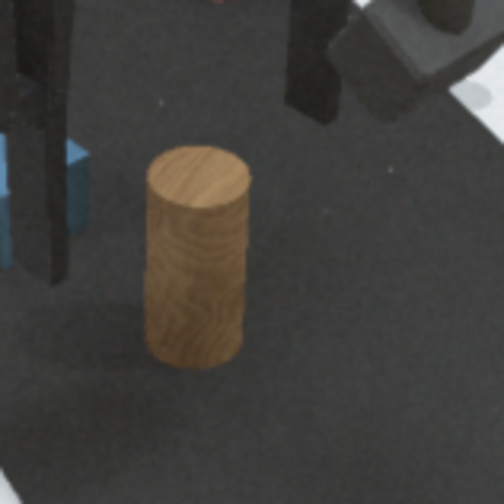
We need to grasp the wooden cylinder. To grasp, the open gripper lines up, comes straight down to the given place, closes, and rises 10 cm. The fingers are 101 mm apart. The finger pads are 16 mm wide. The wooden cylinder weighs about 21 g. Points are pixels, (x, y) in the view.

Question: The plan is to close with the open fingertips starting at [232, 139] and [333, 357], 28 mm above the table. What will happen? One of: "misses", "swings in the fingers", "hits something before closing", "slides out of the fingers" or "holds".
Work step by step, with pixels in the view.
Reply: Way in: clear.
Between the pads: nothing. They close 3 mm to the side of it.
Answer: misses
